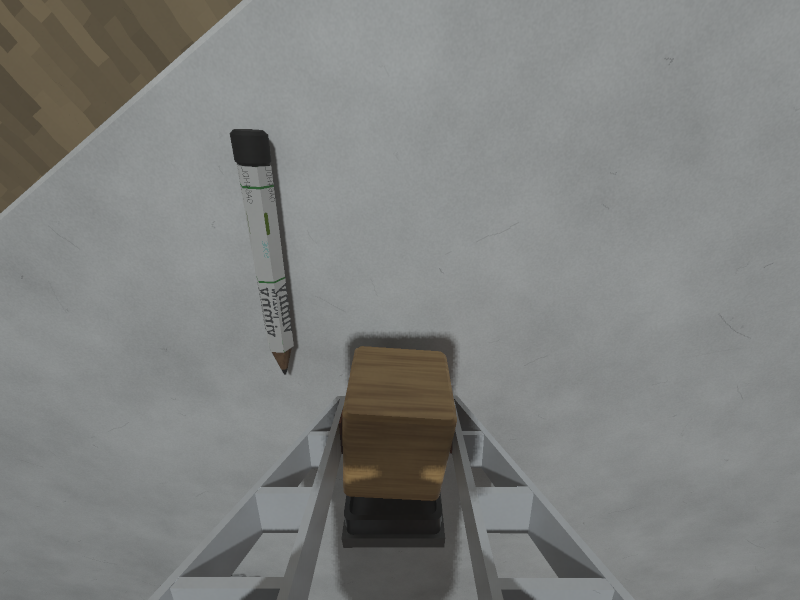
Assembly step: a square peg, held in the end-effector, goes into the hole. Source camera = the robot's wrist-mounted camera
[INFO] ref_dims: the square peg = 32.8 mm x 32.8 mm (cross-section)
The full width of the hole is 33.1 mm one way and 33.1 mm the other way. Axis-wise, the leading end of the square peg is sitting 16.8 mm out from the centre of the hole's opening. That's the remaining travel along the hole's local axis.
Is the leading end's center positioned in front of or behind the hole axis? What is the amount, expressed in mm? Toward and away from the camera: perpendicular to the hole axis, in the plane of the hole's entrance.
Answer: 4.3 mm in front
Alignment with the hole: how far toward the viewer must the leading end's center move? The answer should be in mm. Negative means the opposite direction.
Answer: -4.3
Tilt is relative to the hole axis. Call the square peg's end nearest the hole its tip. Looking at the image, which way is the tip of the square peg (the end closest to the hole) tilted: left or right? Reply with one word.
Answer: left
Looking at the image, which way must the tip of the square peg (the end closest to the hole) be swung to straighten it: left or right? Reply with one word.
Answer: right
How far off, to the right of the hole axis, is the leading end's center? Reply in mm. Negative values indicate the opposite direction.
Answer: -0.2
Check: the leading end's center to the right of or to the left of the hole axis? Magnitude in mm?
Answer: 0.2 mm left
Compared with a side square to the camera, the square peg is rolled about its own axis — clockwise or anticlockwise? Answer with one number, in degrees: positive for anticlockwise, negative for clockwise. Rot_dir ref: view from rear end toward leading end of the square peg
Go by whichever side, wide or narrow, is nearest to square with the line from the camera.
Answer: 3.8
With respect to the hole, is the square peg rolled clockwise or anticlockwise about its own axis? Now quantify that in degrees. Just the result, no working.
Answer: 0.3° clockwise
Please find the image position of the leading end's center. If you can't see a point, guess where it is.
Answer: (392, 456)
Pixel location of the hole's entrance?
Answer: (393, 472)
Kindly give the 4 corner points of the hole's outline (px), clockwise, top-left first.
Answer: (358, 438), (430, 438), (437, 514), (348, 515)
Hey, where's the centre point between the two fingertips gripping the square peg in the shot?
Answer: (397, 410)
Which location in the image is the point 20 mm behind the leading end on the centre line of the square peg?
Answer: (396, 420)
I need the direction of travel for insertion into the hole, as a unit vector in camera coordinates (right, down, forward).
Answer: [0.02, 0.87, 0.50]
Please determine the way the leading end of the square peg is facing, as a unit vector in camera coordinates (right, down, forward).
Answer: [-0.08, 0.86, 0.50]
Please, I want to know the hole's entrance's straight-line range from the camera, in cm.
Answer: 15.5 cm
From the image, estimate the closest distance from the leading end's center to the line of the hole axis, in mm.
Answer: 4.3
